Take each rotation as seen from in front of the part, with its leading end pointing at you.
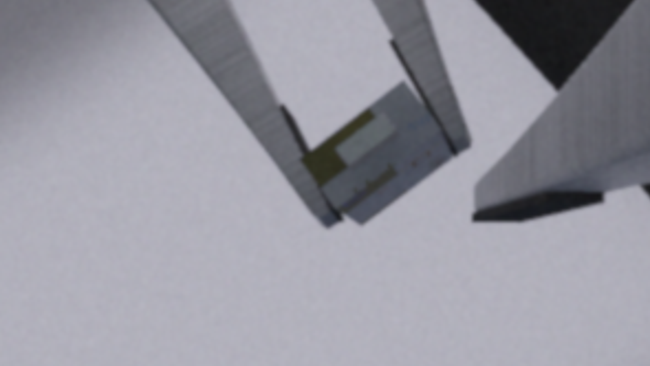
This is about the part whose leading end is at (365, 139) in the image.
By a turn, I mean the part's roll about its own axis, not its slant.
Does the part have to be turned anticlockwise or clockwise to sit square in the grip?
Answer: Clockwise

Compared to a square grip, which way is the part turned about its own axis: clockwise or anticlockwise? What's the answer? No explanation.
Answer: Anticlockwise
